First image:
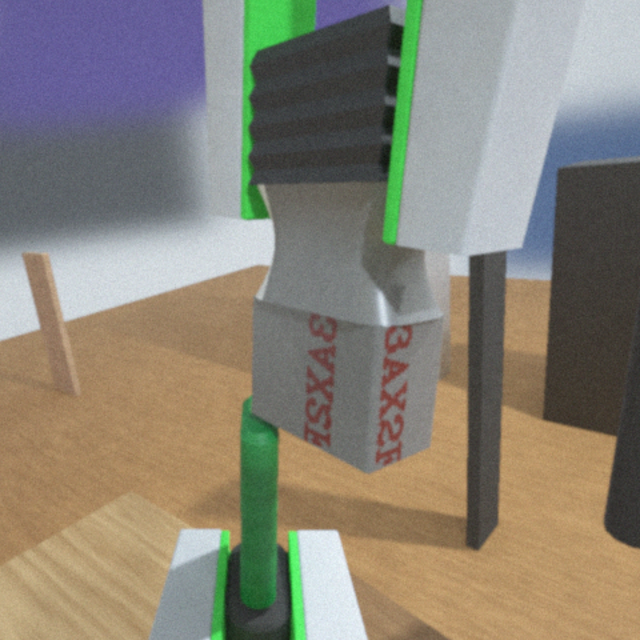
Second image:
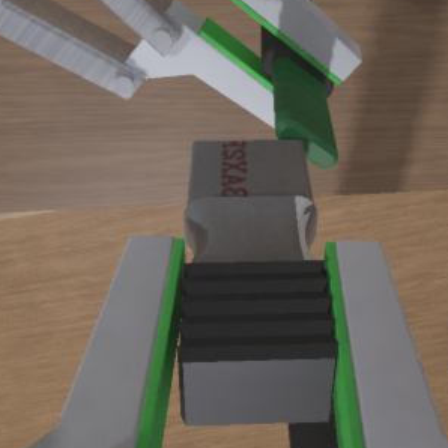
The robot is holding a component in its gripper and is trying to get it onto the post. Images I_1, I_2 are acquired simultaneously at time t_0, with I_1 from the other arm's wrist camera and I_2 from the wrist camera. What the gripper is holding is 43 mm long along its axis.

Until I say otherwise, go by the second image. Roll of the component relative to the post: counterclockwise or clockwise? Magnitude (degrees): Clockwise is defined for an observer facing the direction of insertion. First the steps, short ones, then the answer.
Across its leading end, its midline runs from (192, 164) to (301, 162)
Matched to the post, that would run from (203, 136) to (288, 189)
So it's rolled about 38° counterclockwise
Final answer: 38° counterclockwise

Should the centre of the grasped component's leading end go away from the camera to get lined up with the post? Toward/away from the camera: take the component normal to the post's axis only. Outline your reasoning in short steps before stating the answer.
The second image: leading end at (247, 163), post at (307, 147)
The first image: leading end at (334, 429), post at (259, 411)
Let g be the gap along the axis, d the offset away from the second image's camera, and s the offset to the right in the second image
s ≈ -11.5 mm
In the second image it looks 1.6 mm out along the axis: 0.58 g + 0.81 d + 0.07 s = 1.6
In the first image it looks -2.1 mm out along the axis: 0.9 g + 0.3 d + 0.33 s = -2.1
Solving: g = 1.2 mm, d = 2.1 mm
Final answer: no

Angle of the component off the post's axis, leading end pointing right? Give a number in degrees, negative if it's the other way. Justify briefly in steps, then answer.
Leading end at (247, 163)
30 mm back along its center line: (254, 300)
If it were straight, that would be at (244, 293)
The difference has a component of 9.1 px right
At about 7.02 px/mm, that's 9.1 / 7.02 = 1.3 mm
Its back end leans asin(1.3 / 30) = 2° that way, so its leading end points left
Final answer: -2

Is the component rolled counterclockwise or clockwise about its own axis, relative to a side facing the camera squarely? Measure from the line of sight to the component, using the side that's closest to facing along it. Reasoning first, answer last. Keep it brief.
Across its leading end, its midline runs from (192, 164) to (301, 162)
Square to the camera, that would run from (193, 166) to (301, 160)
So it's rolled about 3° clockwise
Final answer: clockwise

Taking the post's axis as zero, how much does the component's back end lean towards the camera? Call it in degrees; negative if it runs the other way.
-3

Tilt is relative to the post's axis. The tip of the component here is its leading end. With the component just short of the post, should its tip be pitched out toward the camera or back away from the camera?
Back away from the camera

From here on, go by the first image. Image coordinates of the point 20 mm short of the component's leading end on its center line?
(343, 267)

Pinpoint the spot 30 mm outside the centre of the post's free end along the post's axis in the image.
(261, 184)

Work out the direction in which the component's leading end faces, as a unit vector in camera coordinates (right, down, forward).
[-0.01, 0.97, 0.25]

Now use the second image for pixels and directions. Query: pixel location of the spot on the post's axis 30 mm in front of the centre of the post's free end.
(324, 271)

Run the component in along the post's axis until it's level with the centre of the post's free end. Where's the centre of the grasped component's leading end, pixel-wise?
(247, 159)

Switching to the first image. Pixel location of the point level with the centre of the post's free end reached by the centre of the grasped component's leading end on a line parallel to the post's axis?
(334, 437)

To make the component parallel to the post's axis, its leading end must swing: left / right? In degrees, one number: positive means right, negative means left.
0
